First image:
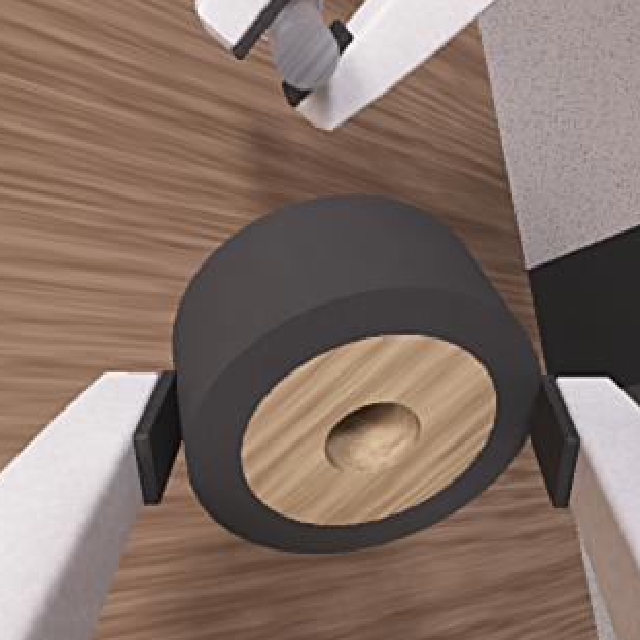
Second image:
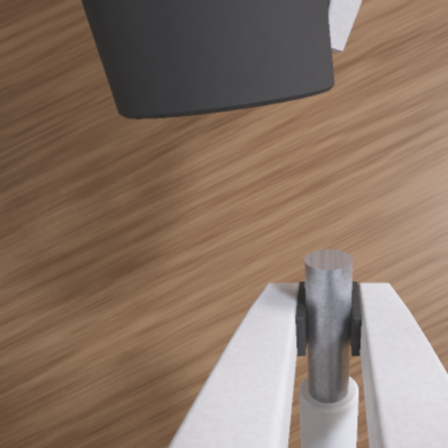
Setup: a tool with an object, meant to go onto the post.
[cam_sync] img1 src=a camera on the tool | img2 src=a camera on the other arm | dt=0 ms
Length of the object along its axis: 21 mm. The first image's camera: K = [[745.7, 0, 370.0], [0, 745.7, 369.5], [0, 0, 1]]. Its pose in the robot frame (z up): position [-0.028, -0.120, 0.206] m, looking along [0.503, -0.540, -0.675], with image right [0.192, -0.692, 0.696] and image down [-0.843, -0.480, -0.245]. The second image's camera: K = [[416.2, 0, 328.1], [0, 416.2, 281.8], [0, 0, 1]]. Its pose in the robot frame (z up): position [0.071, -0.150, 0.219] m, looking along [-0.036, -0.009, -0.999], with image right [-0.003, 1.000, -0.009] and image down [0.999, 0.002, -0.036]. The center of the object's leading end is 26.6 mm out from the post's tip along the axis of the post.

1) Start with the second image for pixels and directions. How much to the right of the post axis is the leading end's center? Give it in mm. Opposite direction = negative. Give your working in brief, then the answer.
Leading end at (231, 100), post at (328, 259)
Gap along the axis ≈ 26.6 mm
Pushed straight on, it lands at (243, 219)
Its miss has a component of 81.9 px left
Scale that way ≈ 4.59 px/mm
Offset = 81.9 / 4.59 = 17.8 mm
=> -17.8
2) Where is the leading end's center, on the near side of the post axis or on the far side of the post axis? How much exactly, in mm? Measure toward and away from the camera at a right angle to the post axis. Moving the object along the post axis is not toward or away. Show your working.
The second image: leading end at (231, 100), post at (328, 259)
The first image: leading end at (332, 334), post at (307, 56)
Let g be the gap along the axis, d the offset away from the second image's camera, and s the offset to the right in the second image
s ≈ -17.8 mm
In the second image it looks 33.7 mm out along the axis: 0.9 g + 0.42 d + 0.05 s = 33.7
In the first image it looks -12.5 mm across the axis (right is positive): -0.86 d - 0.51 s = -12.5
Solving: g = 26.7 mm, d = 25.1 mm
=> 25.1 mm to the far side
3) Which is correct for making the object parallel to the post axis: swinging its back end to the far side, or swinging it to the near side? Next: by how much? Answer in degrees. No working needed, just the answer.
0 degrees
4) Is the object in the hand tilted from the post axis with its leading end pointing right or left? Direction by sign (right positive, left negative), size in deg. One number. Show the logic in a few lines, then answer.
Leading end at (231, 100)
10 mm back along its center line: (220, 46)
If it were straight, that would be at (225, 46)
The difference has a component of 5.5 px left
At about 5.07 px/mm, that's 5.5 / 5.07 = 1.1 mm
Its back end leans asin(1.1 / 10) = 6° that way, so its leading end points right
=> 6
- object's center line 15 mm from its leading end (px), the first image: (359, 405)
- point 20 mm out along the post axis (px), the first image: (326, 100)
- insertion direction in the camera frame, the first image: [-0.19, -0.60, 0.78]
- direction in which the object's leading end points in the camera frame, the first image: [-0.27, -0.64, 0.72]
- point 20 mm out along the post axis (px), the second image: (328, 154)
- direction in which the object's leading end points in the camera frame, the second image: [0.11, 0.87, 0.49]
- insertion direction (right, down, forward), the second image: [0.00, 0.88, 0.48]
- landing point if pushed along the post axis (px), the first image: (309, 246)
